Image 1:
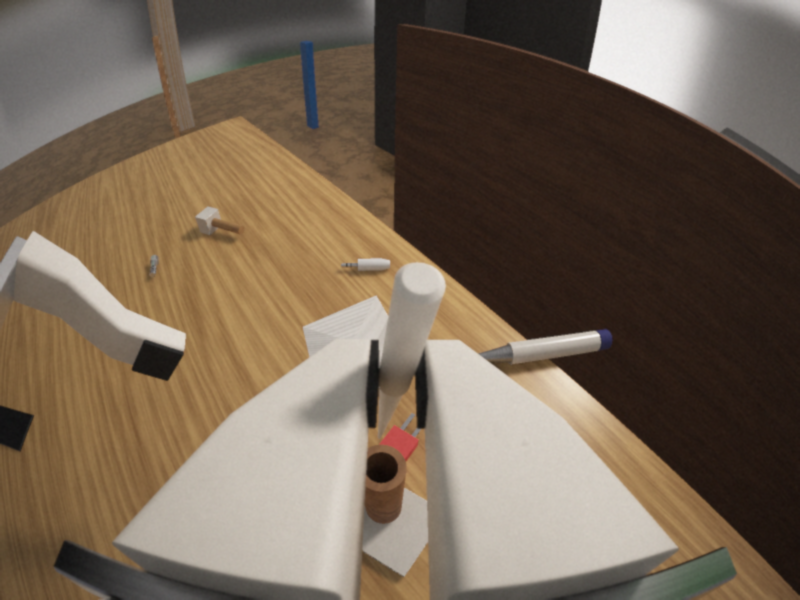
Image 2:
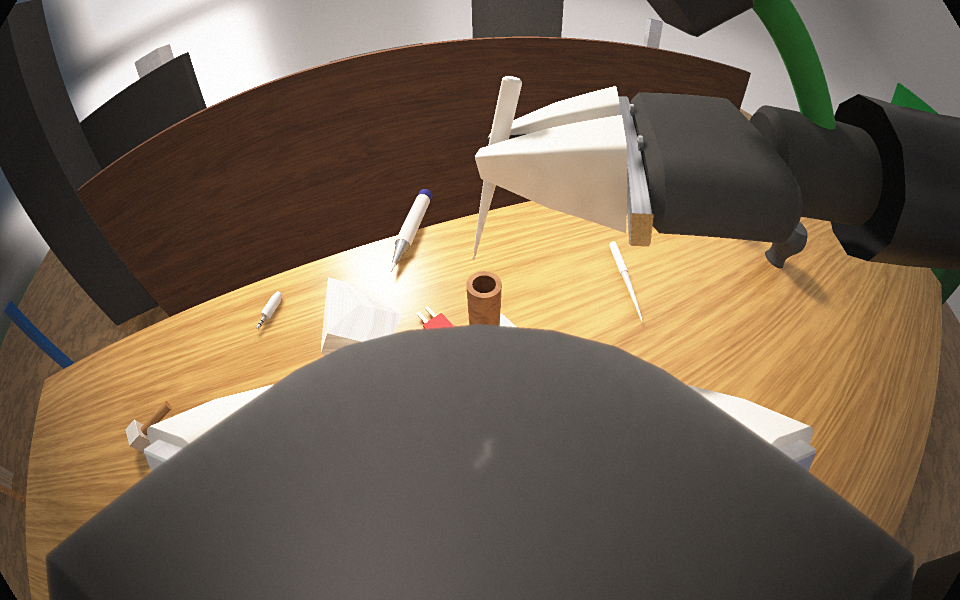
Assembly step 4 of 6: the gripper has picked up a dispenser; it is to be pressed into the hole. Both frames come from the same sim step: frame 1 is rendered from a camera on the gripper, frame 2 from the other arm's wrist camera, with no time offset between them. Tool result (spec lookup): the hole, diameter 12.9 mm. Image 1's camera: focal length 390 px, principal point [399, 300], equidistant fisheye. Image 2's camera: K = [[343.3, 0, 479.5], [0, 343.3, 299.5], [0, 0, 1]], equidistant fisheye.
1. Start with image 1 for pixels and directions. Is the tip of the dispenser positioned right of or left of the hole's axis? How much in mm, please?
0.0 mm

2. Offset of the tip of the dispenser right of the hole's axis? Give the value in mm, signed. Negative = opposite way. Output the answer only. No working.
0.0

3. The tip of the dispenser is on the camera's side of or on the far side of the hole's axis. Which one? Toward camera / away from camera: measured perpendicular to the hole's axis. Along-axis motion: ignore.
Far side

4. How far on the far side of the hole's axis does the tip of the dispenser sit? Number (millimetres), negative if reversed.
5.2

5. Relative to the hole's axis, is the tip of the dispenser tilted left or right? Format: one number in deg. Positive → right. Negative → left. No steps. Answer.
-4

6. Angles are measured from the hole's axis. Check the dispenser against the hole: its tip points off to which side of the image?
Left

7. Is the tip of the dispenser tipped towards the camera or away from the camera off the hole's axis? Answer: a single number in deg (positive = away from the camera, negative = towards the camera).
10

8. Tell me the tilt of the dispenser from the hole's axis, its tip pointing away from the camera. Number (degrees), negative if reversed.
10
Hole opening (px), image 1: [381, 467]
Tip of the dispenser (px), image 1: [379, 437]
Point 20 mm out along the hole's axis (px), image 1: [380, 448]
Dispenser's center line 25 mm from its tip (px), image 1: [384, 416]
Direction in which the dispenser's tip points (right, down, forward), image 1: [-0.11, 0.56, 0.82]
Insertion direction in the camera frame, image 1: [-0.02, 0.69, 0.73]
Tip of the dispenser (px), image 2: [473, 259]
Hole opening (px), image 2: [484, 284]
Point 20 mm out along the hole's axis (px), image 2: [483, 257]
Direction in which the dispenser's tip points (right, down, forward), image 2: [-0.16, 0.65, 0.74]
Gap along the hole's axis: 17.8 mm
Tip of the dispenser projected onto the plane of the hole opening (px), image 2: [474, 282]
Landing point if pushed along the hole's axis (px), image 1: [380, 454]
